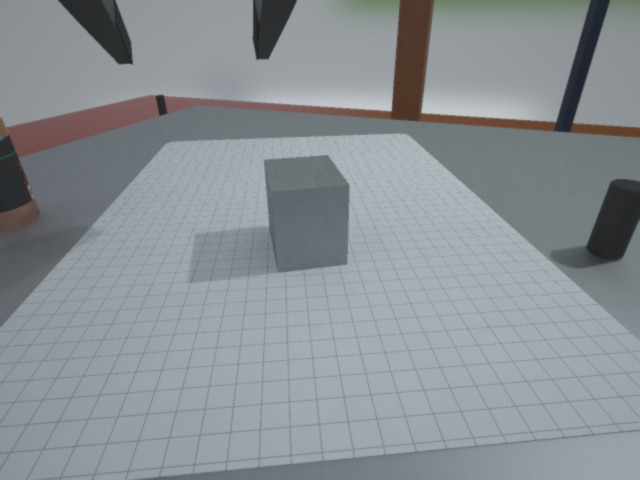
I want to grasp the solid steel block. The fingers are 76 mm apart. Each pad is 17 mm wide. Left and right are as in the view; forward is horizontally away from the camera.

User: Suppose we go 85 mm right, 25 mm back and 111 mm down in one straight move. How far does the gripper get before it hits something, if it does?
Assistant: About 84 mm
